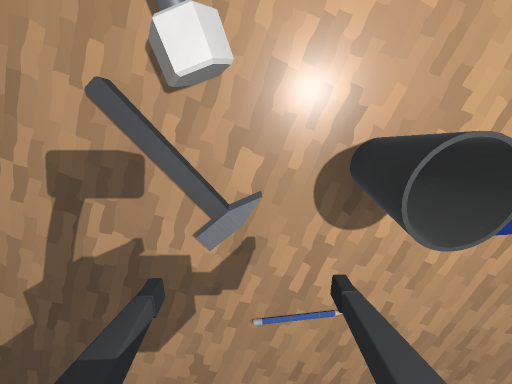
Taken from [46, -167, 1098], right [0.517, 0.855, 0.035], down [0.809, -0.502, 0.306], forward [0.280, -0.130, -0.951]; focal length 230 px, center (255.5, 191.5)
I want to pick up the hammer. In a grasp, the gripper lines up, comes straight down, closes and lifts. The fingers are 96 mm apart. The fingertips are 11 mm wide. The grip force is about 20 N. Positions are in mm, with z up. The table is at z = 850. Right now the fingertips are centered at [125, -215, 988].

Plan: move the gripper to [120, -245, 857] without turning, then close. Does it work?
Yes
